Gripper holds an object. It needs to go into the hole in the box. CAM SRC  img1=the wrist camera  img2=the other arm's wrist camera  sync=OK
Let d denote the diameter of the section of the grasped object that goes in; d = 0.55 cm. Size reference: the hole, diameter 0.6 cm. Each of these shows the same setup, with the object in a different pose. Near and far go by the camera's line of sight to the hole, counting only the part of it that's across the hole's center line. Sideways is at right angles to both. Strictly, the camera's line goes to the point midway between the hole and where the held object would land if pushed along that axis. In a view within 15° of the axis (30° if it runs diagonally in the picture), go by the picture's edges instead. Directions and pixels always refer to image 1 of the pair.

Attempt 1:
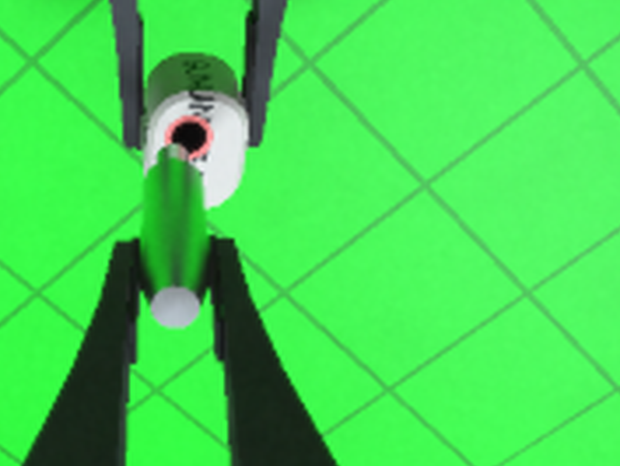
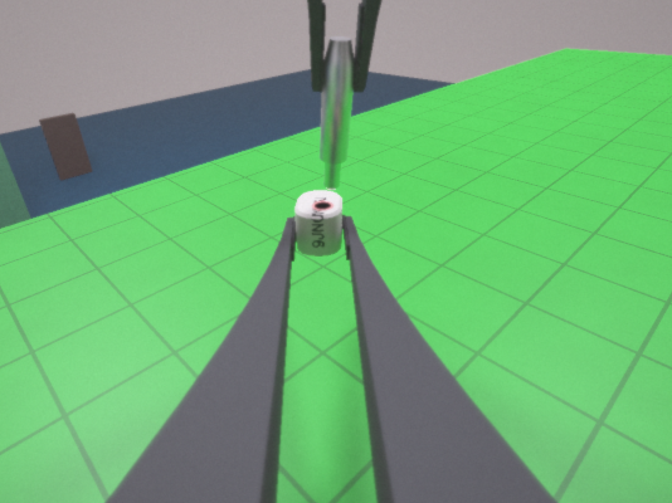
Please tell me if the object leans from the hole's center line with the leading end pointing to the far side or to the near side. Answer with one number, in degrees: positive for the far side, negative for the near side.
6.3
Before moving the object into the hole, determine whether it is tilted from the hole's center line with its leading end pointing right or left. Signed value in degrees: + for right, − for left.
2.5
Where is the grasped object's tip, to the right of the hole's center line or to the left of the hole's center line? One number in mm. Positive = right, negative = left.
-3.1
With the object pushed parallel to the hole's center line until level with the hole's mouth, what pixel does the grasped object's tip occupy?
[169, 137]

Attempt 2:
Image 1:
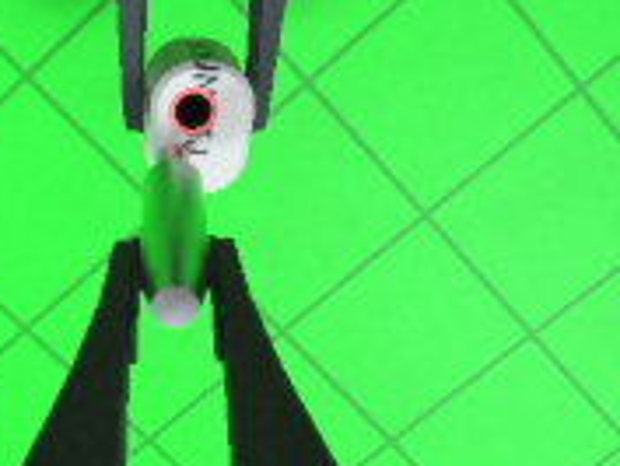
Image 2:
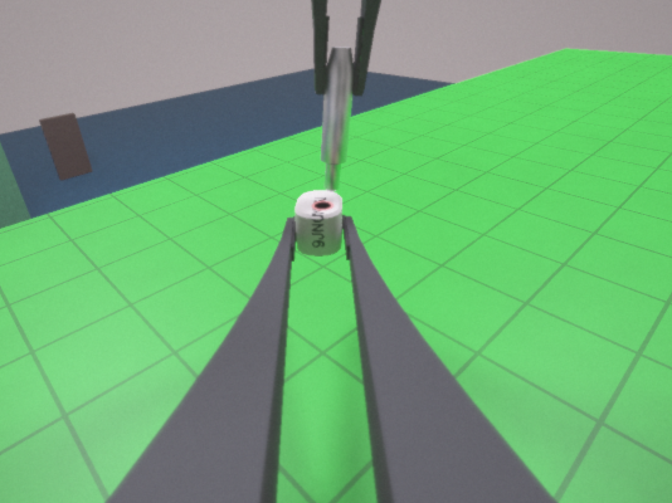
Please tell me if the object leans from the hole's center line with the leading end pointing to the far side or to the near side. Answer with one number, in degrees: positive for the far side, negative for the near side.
-1.4
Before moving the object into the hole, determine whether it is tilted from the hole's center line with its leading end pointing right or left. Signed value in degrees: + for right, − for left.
5.1
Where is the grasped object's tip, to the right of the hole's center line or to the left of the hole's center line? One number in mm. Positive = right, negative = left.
-5.2
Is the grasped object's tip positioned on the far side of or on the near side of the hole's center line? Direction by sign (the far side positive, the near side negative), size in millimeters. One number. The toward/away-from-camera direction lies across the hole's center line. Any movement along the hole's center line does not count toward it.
5.5
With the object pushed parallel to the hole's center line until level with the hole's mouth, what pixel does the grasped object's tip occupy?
[171, 151]

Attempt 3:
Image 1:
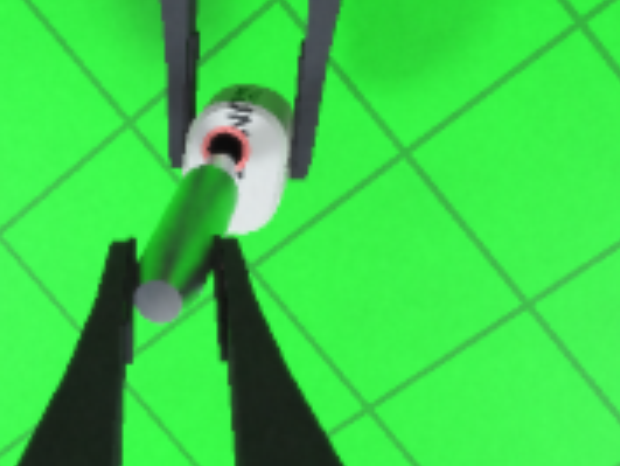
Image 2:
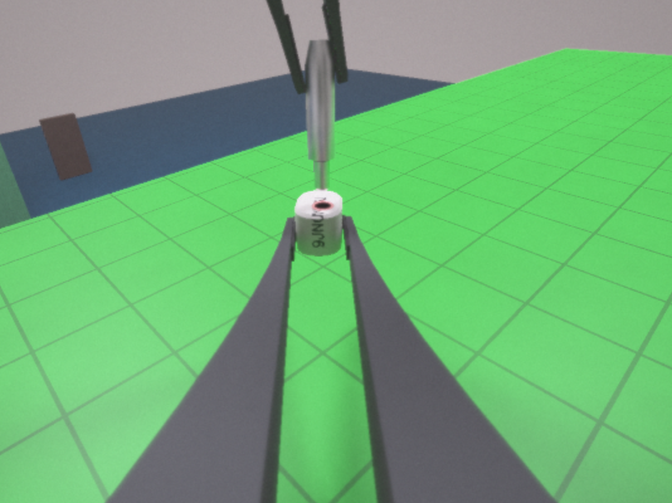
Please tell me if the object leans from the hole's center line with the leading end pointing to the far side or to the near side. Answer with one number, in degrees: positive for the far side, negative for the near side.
-5.2
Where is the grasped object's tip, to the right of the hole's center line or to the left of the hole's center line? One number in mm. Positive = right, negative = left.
0.8
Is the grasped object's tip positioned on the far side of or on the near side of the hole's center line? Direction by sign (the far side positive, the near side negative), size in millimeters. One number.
1.3
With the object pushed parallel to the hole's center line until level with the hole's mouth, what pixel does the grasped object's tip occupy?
[226, 159]
